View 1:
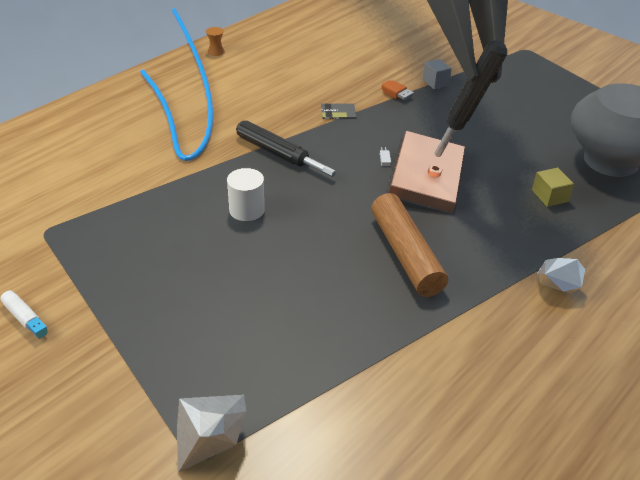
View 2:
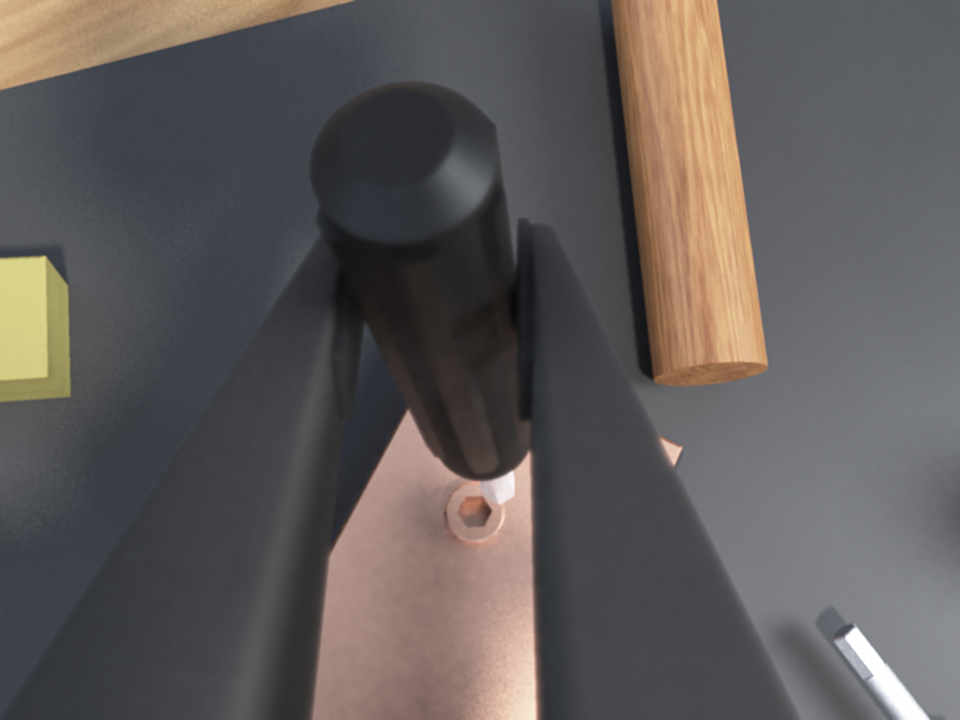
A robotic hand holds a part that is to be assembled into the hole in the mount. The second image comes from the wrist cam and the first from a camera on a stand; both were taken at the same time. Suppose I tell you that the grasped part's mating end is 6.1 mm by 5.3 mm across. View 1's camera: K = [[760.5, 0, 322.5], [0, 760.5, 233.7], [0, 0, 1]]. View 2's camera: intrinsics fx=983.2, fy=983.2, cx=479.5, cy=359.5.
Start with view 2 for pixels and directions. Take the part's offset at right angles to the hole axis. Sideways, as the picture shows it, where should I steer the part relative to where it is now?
Further left

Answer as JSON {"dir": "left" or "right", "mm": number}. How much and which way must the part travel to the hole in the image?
{"dir": "left", "mm": 3.6}

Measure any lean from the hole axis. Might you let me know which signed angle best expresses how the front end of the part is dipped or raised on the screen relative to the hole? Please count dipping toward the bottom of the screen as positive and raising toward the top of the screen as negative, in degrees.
+5°

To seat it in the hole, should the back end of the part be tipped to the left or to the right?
right

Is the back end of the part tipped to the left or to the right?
left

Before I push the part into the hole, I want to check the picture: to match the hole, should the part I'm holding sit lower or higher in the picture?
lower
